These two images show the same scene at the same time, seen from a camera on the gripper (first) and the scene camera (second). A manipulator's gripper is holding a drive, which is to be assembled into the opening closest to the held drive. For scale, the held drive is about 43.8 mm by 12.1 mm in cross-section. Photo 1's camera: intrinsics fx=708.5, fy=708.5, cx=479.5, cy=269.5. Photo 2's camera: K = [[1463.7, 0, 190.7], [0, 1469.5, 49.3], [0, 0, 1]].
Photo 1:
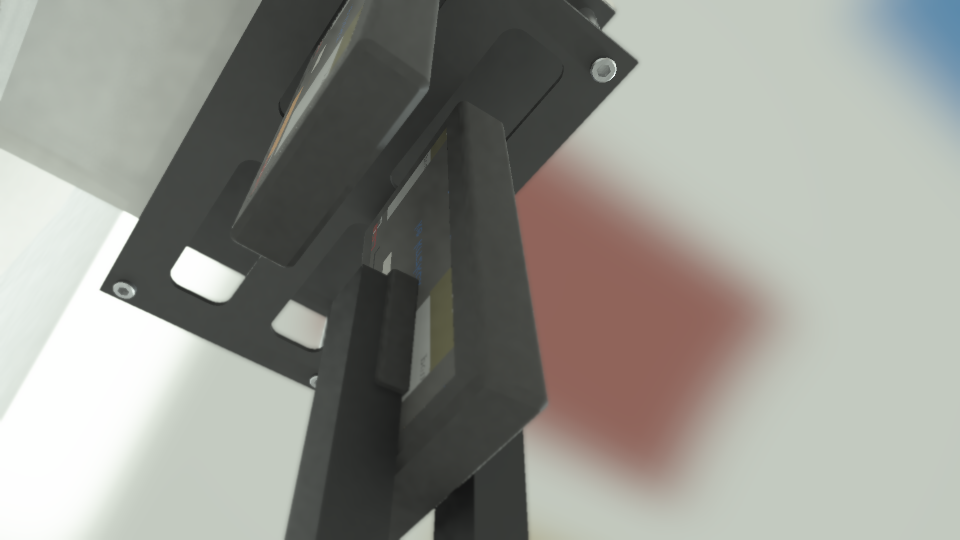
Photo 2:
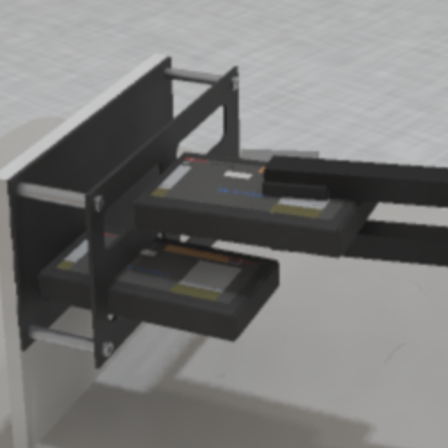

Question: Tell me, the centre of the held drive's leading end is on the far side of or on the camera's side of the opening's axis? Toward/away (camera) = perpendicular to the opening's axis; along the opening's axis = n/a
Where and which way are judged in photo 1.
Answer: Far side
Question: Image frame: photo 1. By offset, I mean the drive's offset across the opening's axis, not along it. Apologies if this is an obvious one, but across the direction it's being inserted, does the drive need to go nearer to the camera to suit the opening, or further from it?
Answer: nearer
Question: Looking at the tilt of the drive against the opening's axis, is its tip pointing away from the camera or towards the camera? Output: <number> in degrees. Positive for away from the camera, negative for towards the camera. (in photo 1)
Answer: -1
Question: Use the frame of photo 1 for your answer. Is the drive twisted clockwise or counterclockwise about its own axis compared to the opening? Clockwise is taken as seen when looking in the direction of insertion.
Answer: Counterclockwise
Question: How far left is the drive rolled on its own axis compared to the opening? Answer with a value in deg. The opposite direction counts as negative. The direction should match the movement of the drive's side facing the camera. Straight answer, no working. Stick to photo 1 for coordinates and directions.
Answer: 3
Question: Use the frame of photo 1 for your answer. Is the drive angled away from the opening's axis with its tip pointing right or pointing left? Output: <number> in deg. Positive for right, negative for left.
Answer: -3
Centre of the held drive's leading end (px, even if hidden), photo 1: (430, 180)
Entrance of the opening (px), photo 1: (472, 127)
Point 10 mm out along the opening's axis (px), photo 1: (472, 149)
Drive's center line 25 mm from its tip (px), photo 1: (430, 245)
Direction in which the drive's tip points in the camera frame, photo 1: [-0.05, -0.64, 0.77]
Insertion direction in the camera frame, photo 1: [-0.01, -0.62, 0.78]
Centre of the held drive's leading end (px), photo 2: (159, 188)
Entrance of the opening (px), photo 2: (134, 204)
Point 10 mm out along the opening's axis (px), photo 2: (159, 209)
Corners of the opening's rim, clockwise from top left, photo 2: (103, 212), (162, 158), (164, 197), (105, 253)
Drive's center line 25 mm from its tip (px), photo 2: (218, 196)
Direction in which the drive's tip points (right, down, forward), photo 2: [-0.90, -0.08, 0.43]
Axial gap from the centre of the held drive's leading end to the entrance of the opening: 2.3 mm
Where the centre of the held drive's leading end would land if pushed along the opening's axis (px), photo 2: (153, 187)
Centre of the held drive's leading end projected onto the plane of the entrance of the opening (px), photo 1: (431, 175)
